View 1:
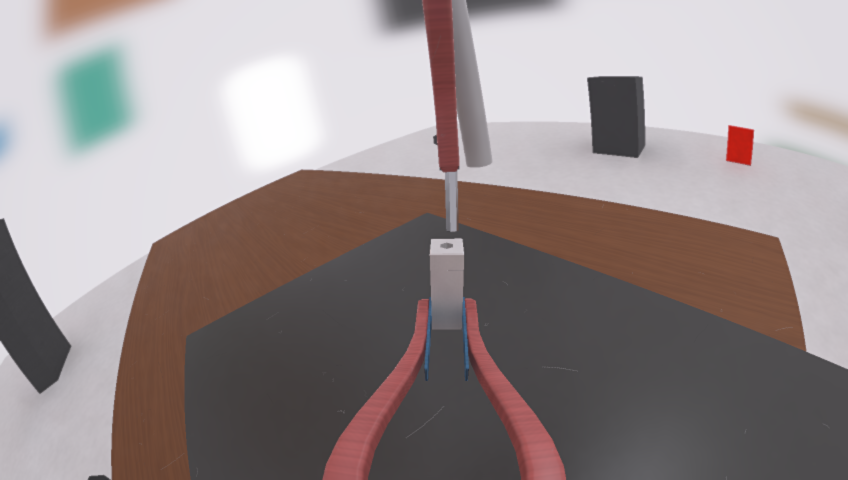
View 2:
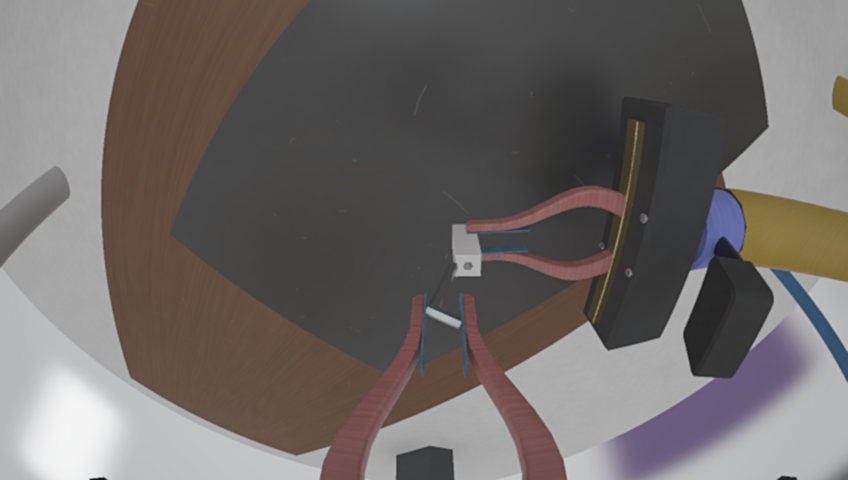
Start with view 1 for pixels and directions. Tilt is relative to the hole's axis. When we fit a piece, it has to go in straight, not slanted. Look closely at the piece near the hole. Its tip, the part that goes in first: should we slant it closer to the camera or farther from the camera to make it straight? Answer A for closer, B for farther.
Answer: B
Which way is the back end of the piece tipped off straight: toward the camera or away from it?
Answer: The back end is tipped away from the camera.
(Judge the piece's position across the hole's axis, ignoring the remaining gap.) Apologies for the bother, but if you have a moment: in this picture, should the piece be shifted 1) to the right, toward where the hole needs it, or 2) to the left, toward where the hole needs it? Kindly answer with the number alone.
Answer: 2
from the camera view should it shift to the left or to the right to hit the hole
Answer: to the left
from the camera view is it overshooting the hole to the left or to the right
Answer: to the right
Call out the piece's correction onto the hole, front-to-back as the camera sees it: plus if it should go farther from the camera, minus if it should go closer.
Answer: -7 mm
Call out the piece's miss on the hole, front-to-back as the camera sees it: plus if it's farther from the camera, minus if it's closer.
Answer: +7 mm
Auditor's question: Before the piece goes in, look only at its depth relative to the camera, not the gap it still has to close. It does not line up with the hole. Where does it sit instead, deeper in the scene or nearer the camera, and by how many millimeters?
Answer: Deeper in the scene, 7 mm
